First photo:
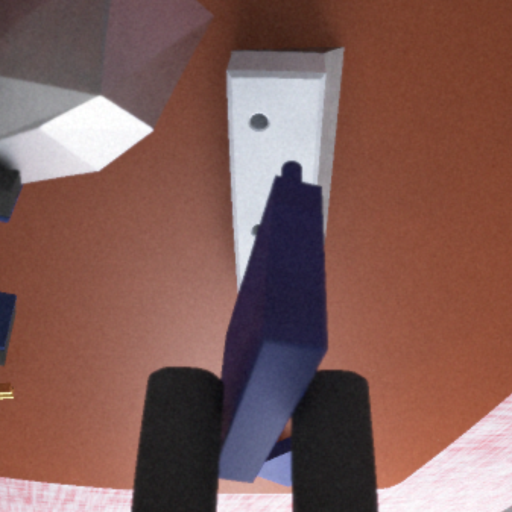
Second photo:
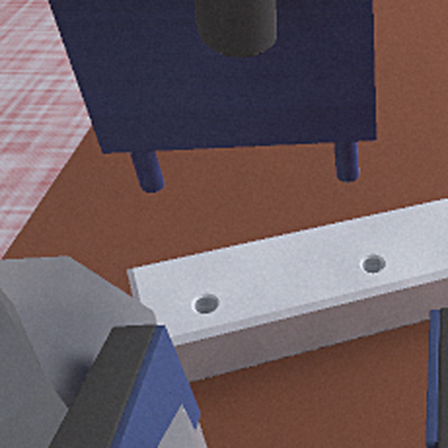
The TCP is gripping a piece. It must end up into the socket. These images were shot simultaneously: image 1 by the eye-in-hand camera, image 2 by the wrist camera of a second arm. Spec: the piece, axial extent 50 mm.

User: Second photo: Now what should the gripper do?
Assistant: Twist the piece 14.1° counterclockwise, as seen from its tail end. Shift the piece 5.1 mm right and 3.1 mm towards the camera. Then slide it straight in.

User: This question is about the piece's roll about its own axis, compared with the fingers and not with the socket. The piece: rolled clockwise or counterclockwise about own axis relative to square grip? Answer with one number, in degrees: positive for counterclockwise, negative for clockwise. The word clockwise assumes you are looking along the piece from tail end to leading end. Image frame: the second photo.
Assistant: -14.1
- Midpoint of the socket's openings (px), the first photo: (259, 180)
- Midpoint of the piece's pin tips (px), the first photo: (269, 232)
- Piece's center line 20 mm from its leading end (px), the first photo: (264, 296)
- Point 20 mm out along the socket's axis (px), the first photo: (254, 228)
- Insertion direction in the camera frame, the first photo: [-0.04, -0.71, 0.70]
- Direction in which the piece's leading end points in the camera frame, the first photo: [-0.02, -0.69, 0.72]
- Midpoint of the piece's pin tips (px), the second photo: (251, 182)
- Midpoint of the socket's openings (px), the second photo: (291, 283)
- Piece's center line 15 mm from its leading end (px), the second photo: (240, 119)
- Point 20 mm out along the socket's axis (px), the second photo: (283, 215)
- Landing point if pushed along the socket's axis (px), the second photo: (266, 275)
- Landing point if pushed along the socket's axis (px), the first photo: (273, 167)
